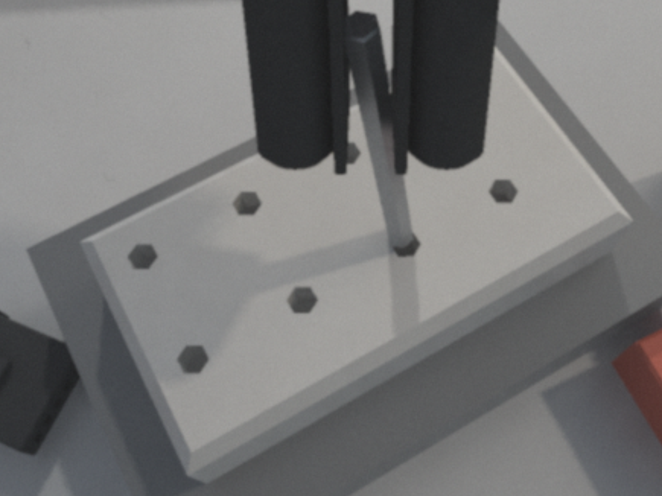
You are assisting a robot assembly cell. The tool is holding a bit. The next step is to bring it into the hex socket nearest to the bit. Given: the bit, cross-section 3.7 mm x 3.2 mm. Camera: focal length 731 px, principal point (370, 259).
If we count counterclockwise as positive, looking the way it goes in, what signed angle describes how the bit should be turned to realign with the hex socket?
17°
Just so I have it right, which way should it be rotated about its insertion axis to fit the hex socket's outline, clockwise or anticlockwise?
Anticlockwise
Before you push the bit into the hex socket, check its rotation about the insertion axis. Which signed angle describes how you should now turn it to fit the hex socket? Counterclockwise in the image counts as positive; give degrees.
+17°
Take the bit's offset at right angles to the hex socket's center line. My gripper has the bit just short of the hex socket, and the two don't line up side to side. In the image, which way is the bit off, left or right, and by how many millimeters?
Left, 1 mm
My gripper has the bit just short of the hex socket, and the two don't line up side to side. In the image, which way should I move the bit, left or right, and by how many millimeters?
Right, 1 mm
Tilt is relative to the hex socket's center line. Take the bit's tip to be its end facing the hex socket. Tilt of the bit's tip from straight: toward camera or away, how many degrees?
Toward, 2°
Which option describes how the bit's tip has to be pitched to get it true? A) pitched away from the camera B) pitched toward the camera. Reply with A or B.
A
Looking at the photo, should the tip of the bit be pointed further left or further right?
It should be pointed further left.
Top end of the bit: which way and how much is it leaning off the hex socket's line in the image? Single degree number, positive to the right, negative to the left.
-6°
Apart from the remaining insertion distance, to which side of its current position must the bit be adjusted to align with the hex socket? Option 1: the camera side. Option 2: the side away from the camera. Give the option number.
1
